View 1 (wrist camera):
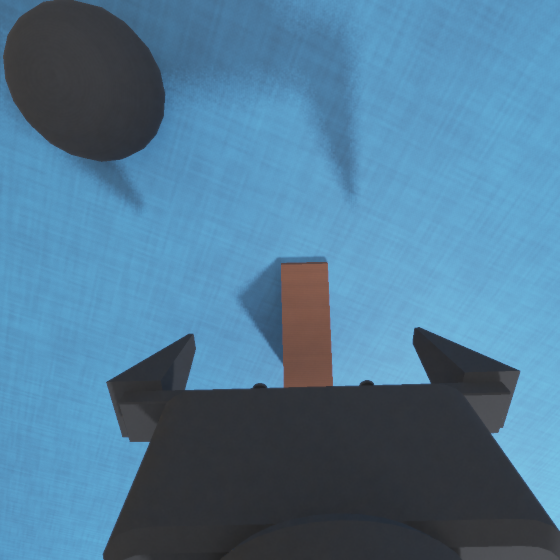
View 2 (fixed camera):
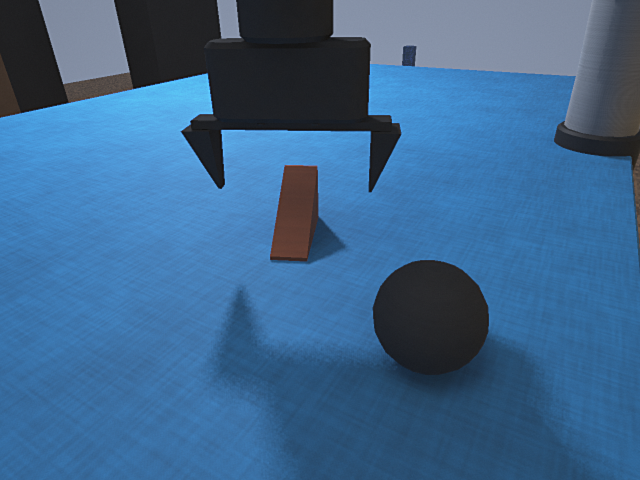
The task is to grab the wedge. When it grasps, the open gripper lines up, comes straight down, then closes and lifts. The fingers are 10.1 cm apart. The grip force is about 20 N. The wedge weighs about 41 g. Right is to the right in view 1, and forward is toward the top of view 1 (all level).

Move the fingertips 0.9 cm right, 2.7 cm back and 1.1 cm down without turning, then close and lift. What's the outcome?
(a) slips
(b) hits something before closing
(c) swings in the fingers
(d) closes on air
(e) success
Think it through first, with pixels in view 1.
Open fingertips: (222, 371) and (415, 366)
Their height above the table: 3.5 cm
Way in: clear.
Between the pads: nothing. They close 0.1 cm short of it.
Answer: d
